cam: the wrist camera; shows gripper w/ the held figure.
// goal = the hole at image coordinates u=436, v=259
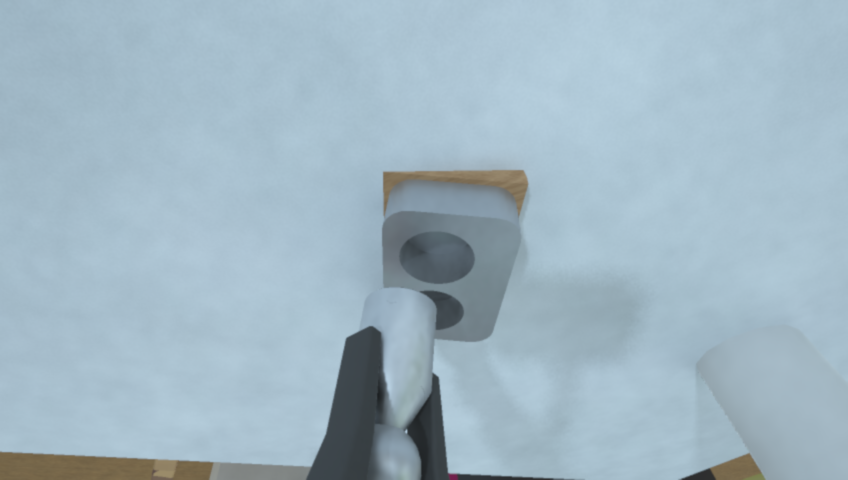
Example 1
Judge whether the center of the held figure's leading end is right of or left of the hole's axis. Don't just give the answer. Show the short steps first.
Leading end at (400, 306), hole at (436, 259)
Gap along the axis ≈ 16.3 mm
Pushed straight in, it lands at (405, 271)
Its miss has a component of 30.0 px left
Scale that way ≈ 2.72 px/mm
Offset = 30.0 / 2.72 = 11.0 mm
=> left
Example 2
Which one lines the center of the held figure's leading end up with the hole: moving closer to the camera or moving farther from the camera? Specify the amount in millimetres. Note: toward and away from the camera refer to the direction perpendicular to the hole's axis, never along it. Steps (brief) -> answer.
Leading end at (400, 306), hole at (436, 259)
Gap along the axis ≈ 16.3 mm
Pushed straight in, it lands at (405, 271)
Its miss has a component of 15.2 px farther from the camera
Scale that way ≈ 1.85 px/mm
Offset = 15.2 / 1.85 = 8.2 mm
=> closer, 8.2 mm
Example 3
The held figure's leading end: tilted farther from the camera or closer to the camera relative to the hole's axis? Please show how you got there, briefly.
If it were straight, the held figure would be seen about 54° from end-on
It's seen about 59° from end-on
Its back end leans 59 - 54 = 5° farther from the camera, so its leading end points closer to the camera
=> closer
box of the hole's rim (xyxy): [399, 231, 474, 283]
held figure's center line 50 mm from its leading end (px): (378, 471)
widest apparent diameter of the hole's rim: 76 px
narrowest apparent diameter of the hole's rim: 52 px
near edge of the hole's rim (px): (440, 231)
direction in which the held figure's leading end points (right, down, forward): [0.08, -0.75, 0.65]
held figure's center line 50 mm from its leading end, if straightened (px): (378, 466)
